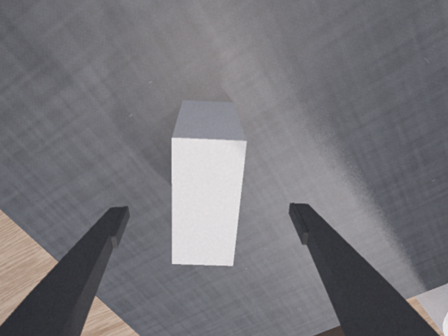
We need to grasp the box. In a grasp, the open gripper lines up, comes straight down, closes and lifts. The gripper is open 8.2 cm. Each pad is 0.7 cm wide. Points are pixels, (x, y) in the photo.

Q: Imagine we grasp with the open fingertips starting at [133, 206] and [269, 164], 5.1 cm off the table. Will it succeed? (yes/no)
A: yes
